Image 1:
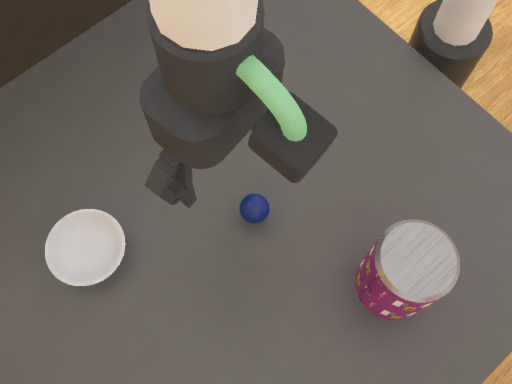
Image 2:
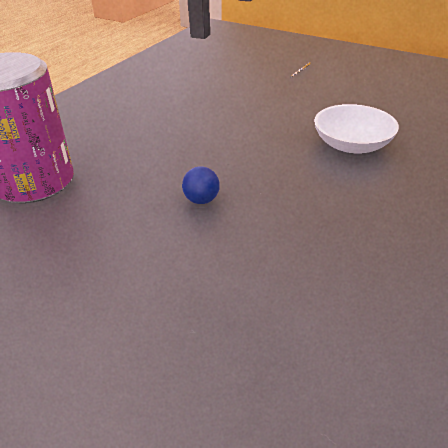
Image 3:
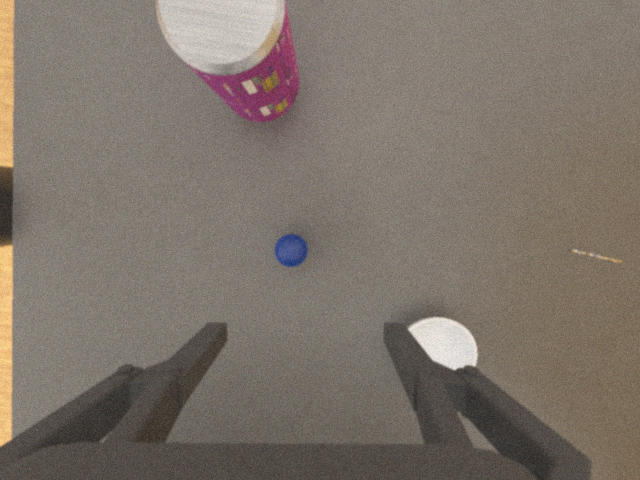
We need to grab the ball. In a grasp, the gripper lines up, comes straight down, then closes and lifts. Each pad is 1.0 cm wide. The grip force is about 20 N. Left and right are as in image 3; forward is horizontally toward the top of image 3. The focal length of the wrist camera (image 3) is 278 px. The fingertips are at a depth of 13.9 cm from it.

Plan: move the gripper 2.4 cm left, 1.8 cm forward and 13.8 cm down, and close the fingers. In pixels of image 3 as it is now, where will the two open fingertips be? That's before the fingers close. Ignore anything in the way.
(249, 248) and (328, 248)

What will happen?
It's held firmly, and lifts cleanly.
